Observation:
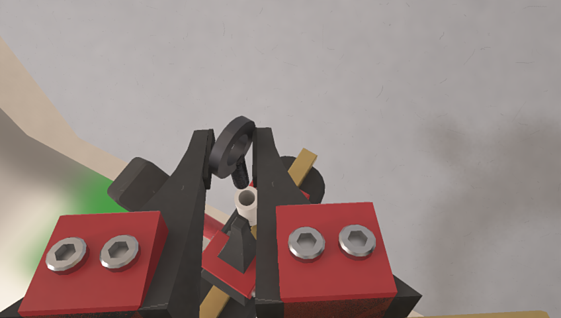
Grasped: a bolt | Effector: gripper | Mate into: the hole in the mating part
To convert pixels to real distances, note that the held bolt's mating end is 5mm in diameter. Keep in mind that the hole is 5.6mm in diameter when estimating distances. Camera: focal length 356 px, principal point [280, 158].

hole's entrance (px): [246, 197]
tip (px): [241, 182]
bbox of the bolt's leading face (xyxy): [233, 175, 249, 189]
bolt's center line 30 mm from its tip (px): [230, 139]
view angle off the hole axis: 18°
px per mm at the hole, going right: 3.0
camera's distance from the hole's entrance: 12.1 cm
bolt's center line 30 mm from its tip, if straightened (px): [230, 139]
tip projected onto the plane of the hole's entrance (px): [244, 192]
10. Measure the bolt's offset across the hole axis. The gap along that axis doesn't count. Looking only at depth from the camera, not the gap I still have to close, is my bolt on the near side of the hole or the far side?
It's on the far side.
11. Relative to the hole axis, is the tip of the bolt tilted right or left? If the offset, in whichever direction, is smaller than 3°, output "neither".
neither
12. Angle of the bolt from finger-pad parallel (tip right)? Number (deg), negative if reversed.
0
